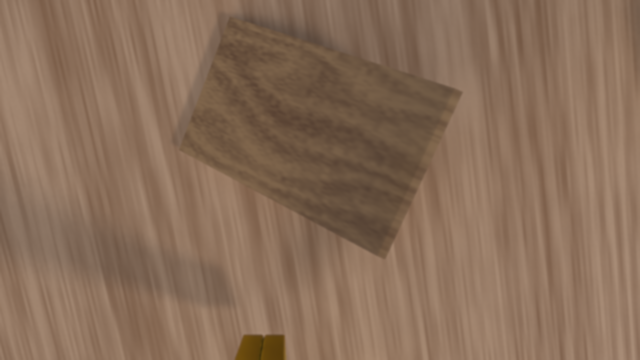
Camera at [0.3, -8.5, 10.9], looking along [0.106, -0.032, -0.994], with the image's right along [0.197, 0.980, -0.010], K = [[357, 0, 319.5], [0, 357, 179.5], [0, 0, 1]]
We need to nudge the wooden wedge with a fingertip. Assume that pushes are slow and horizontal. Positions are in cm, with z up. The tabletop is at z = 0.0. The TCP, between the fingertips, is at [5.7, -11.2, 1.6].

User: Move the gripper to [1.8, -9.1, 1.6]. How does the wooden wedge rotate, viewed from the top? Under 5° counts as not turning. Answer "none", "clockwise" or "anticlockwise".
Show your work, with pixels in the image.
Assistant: The push goes from [265, 349] to [311, 197].
In the image, it goes mostly up.
The center of mass is at [329, 138].
The push's line passes through the center of mass.
Pushing up, through the center of mass, slides it with almost no turn.
Answer: none

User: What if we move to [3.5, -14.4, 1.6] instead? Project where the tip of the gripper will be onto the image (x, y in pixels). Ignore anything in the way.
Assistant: [133, 297]

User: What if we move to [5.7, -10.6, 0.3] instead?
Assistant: [289, 321]
